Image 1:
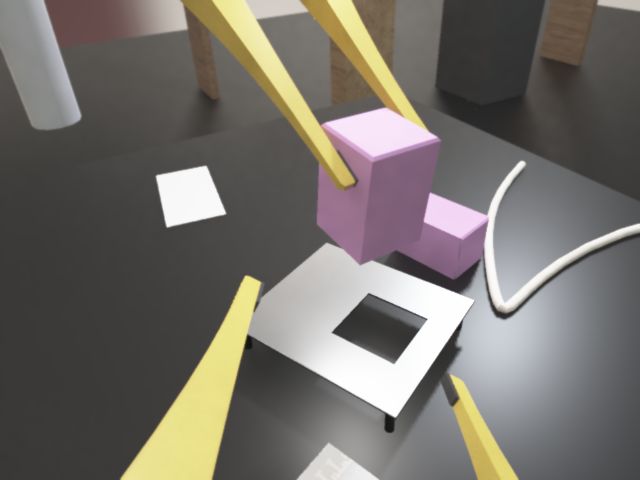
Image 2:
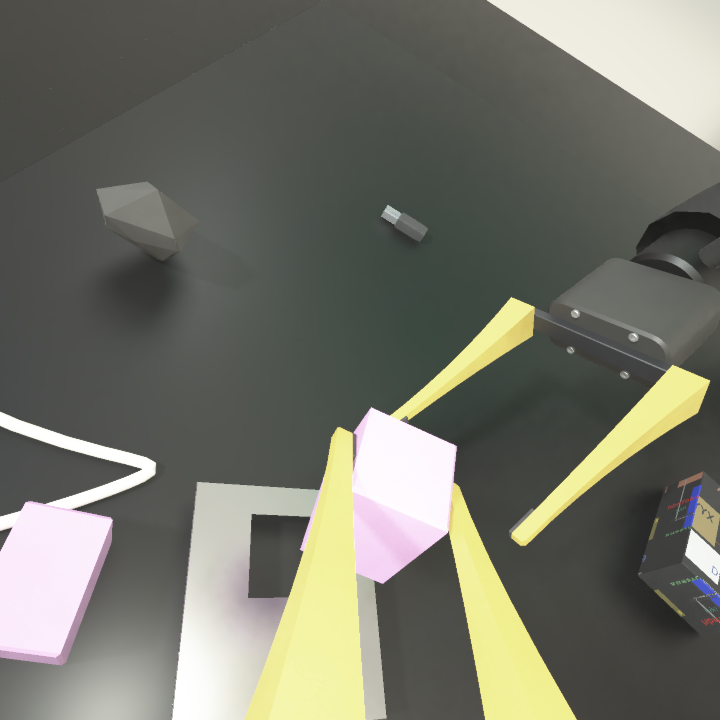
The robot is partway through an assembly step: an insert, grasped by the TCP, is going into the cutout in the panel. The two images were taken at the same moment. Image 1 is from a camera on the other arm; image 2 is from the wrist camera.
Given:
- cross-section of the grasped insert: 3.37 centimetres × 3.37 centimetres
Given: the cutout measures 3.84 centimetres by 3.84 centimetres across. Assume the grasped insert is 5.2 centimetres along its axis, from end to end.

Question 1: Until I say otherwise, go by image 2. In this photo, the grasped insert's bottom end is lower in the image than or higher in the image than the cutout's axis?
Lower
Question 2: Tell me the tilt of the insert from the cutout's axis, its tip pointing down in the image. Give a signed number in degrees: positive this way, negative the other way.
6
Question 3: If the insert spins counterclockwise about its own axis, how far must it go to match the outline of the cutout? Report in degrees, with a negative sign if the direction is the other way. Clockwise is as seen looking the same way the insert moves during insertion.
21
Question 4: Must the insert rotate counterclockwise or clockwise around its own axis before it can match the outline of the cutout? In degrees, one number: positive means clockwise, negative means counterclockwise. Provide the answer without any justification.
-21
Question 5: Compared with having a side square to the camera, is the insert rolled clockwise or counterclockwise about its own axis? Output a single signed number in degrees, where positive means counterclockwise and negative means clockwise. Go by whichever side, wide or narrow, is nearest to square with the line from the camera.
25
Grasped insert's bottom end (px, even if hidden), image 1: (367, 234)
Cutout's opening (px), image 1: (380, 325)
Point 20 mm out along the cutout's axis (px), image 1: (381, 298)
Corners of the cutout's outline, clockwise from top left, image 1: (368, 292), (428, 318), (394, 364), (330, 332)
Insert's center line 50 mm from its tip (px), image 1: (379, 134)
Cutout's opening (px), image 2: (289, 554)
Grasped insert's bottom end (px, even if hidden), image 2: (351, 527)
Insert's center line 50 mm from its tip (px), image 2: (406, 467)
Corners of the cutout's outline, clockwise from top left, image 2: (251, 514), (324, 517), (327, 596), (248, 598)
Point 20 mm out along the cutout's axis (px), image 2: (301, 543)
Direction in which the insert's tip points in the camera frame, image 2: [-0.37, 0.62, 0.69]
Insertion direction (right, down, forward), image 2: [-0.38, 0.54, 0.75]
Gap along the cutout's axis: 62.8 mm
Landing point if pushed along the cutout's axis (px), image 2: (303, 565)
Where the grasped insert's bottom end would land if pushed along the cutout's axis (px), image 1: (365, 330)
